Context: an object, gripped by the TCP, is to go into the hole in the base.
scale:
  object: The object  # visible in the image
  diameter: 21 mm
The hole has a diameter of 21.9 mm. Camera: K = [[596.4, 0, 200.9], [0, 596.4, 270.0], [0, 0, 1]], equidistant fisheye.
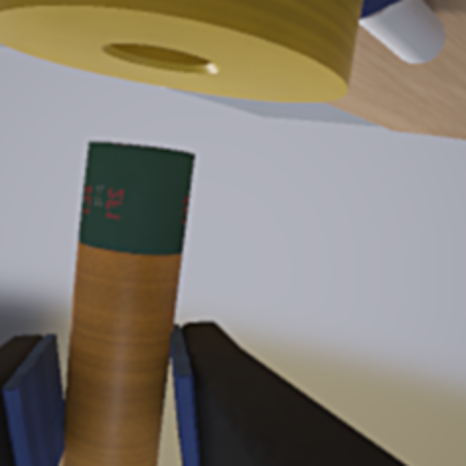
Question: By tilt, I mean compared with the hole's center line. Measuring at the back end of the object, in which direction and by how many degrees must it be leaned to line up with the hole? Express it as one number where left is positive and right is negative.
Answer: +3.2°
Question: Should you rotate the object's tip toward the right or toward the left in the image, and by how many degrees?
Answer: Toward the right, 3.2°
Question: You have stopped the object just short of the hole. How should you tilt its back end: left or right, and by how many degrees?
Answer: Left, 3.2°
